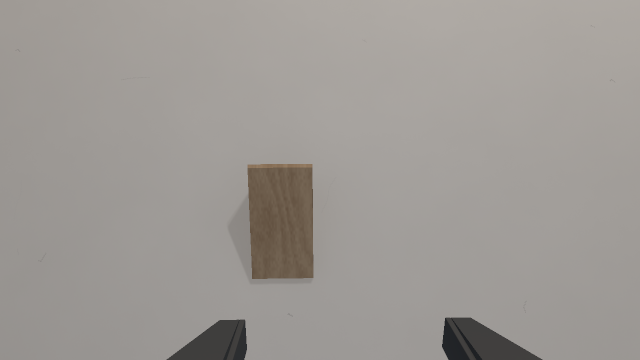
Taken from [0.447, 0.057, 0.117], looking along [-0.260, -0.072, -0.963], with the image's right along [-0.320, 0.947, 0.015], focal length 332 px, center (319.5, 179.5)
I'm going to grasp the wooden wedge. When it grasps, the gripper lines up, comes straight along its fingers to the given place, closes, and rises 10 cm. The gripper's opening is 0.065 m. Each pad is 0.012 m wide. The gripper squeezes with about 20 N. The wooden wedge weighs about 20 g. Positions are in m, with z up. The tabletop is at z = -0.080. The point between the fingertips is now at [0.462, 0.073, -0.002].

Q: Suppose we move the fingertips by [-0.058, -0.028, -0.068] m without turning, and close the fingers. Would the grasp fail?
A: Yes

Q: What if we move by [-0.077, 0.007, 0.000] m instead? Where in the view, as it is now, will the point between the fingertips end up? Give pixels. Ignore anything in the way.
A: [421, 135]

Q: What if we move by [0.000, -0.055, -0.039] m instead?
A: [221, 276]

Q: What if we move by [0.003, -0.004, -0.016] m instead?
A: [329, 330]
